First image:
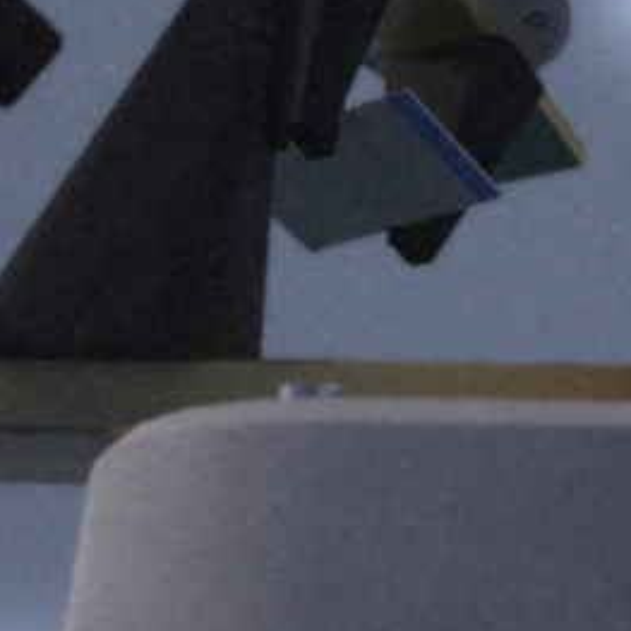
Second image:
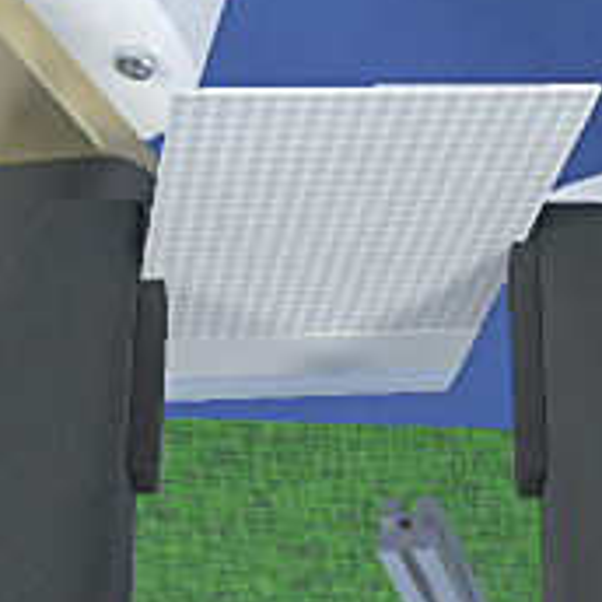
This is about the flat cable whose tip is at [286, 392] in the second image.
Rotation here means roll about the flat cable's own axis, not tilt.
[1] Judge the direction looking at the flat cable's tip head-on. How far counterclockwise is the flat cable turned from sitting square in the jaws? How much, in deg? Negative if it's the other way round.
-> -7

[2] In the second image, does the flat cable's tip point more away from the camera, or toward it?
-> Away
